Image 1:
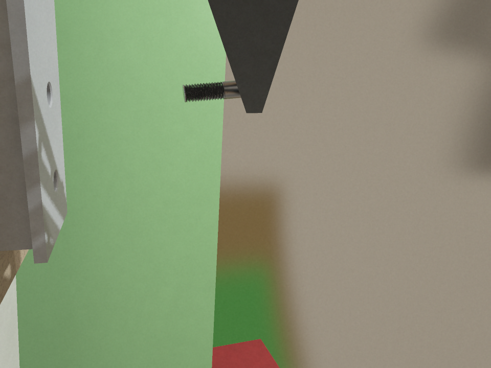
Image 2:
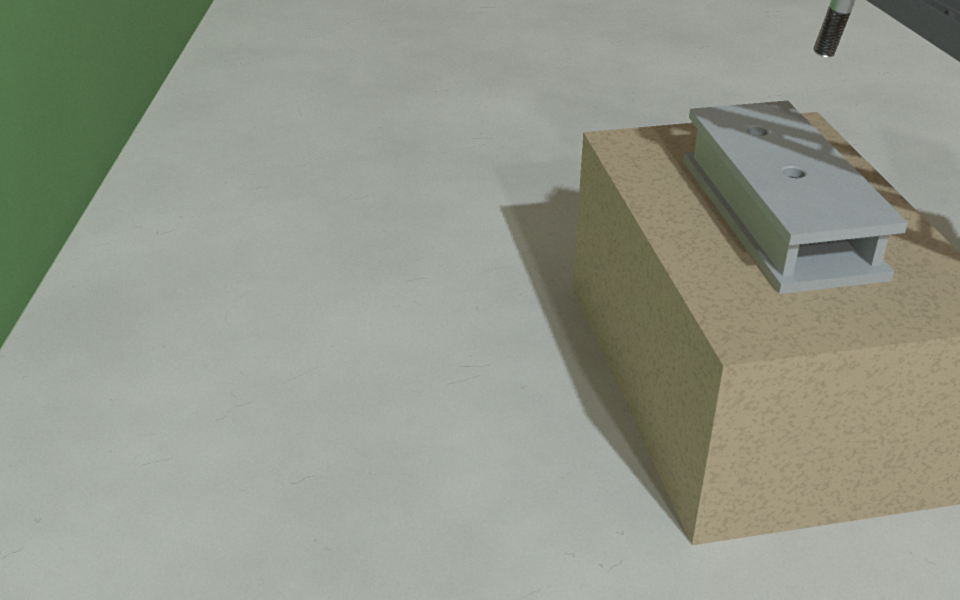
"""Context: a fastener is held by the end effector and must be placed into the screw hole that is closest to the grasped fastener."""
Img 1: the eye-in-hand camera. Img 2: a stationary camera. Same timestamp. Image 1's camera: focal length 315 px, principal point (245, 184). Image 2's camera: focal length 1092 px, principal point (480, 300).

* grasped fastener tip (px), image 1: (183, 93)
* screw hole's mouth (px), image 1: (49, 94)
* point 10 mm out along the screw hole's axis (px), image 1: (88, 98)
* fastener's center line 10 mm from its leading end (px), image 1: (213, 91)
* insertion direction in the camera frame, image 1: [-0.94, -0.01, -0.35]
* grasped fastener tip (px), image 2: (823, 51)
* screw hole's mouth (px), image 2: (793, 172)
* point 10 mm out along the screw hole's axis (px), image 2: (800, 140)
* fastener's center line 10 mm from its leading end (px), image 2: (836, 18)
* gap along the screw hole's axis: 38 mm
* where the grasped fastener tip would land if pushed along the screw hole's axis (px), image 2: (798, 179)
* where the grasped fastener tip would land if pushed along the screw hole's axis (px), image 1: (49, 79)

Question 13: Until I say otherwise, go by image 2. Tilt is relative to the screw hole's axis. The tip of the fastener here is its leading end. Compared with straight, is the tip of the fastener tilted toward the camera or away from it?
The tip is tilted 8° away from the camera.

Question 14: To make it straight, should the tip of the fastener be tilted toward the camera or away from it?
The tip should be tilted 8° toward the camera.

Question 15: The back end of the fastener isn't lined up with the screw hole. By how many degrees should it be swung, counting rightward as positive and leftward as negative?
-8°

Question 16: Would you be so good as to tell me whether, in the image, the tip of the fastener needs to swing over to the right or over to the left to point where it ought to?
It needs to swing 8° over to the right.

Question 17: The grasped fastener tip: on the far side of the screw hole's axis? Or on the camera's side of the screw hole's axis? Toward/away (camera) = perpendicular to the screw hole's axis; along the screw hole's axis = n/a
camera's side

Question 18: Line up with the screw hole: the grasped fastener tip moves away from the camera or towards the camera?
away

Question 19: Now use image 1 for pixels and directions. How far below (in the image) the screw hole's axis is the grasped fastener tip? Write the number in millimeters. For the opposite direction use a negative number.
-4
